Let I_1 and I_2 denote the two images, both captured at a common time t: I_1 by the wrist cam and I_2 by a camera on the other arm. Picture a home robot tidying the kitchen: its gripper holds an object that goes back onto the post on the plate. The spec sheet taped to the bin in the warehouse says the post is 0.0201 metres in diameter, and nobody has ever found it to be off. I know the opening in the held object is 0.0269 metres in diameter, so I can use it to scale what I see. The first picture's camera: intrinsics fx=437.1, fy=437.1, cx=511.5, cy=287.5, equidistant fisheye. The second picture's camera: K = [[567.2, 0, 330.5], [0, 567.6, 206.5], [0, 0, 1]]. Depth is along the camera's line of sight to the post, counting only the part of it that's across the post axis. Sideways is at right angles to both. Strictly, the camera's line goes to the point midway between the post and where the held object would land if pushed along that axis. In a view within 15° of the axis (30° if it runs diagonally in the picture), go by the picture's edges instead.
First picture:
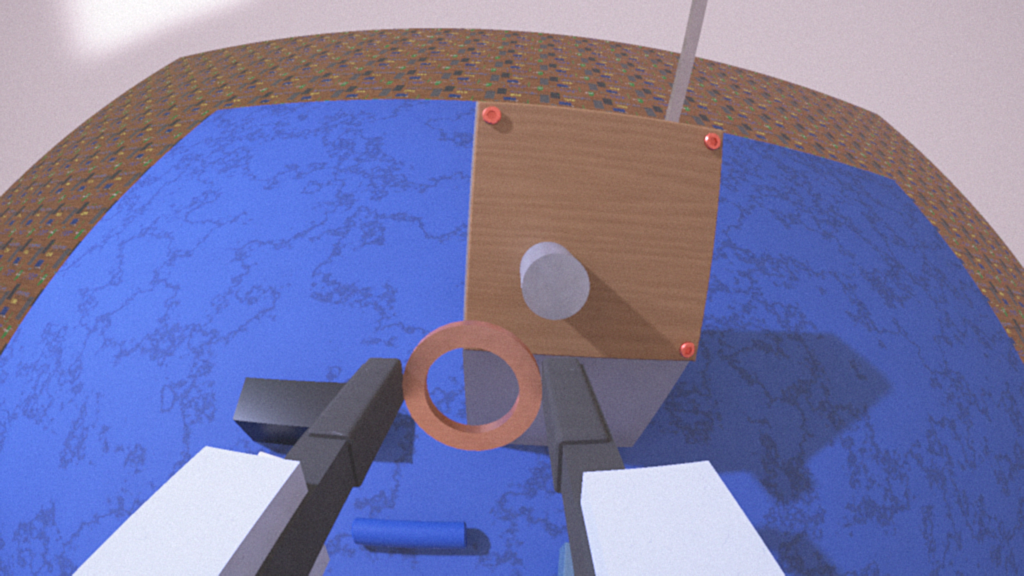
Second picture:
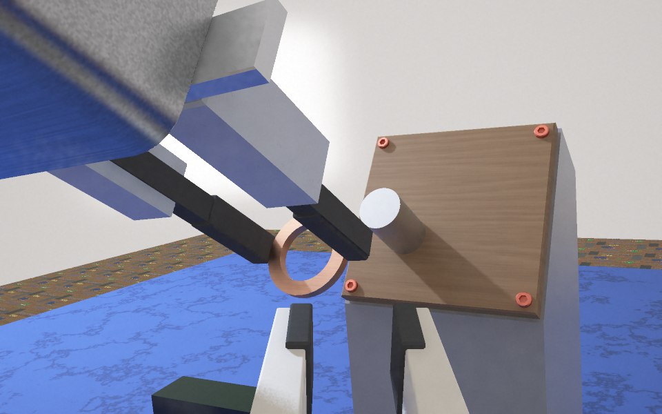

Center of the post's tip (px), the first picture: (555, 287)
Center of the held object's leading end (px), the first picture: (472, 385)
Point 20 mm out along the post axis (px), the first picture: (563, 303)
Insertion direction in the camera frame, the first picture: [0.00, -0.21, 0.98]
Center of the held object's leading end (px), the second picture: (311, 255)
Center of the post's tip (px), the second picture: (379, 207)
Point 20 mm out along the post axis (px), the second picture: (359, 187)
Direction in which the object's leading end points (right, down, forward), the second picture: [0.49, 0.43, 0.76]
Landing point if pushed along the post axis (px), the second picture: (323, 264)
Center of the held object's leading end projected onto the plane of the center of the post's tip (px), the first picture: (475, 370)
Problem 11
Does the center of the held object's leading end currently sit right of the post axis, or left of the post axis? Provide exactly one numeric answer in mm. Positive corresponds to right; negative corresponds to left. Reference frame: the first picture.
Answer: -25
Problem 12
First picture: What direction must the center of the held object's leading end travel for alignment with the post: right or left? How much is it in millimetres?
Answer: Right, 25 mm
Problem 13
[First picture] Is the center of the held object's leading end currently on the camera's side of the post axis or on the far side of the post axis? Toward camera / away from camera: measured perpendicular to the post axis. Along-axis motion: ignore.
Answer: Far side
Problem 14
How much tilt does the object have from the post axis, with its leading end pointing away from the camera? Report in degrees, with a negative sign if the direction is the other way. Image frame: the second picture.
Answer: 0
